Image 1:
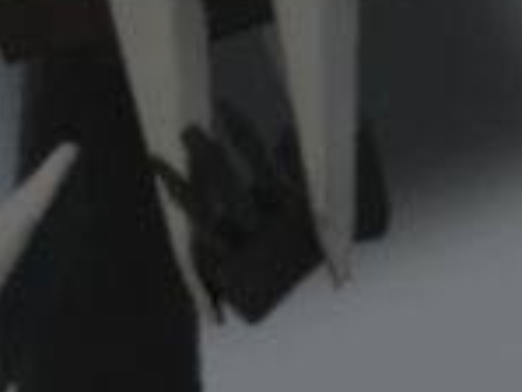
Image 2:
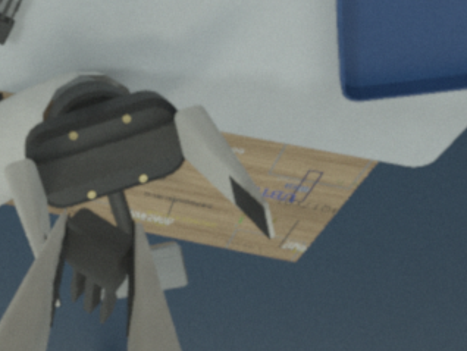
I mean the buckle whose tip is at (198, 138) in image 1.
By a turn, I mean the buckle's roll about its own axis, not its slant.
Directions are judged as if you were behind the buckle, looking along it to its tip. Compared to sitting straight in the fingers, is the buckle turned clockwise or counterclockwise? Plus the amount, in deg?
clockwise, 31°
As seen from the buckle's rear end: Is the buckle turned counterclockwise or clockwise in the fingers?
clockwise
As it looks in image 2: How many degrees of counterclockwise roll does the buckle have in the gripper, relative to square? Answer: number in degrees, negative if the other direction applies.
-31
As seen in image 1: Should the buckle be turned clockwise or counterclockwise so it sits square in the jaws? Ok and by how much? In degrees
clockwise, 31°
